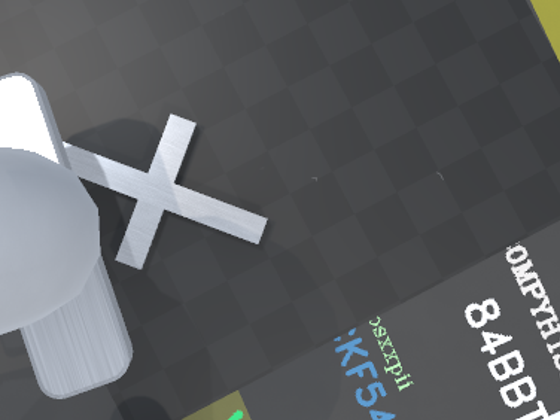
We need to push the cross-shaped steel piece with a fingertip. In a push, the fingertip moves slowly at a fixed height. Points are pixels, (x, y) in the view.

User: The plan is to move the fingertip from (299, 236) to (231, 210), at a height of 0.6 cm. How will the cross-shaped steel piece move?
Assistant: It slides along with almost no turn.
